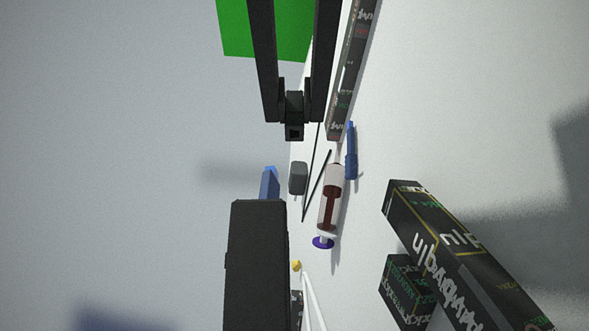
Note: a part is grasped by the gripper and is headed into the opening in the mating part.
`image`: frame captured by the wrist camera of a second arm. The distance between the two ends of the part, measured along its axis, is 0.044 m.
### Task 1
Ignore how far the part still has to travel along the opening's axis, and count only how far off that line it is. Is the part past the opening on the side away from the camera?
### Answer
No
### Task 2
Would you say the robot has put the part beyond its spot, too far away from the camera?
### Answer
No
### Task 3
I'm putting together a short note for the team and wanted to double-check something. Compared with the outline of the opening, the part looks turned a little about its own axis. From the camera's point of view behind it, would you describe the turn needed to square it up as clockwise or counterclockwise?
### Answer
Clockwise
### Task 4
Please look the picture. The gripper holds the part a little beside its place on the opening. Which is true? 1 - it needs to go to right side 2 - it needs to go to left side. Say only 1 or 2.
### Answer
1
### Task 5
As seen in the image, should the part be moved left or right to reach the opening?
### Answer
Right
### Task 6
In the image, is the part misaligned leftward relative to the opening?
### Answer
Yes
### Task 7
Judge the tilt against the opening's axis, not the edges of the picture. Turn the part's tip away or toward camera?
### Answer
toward
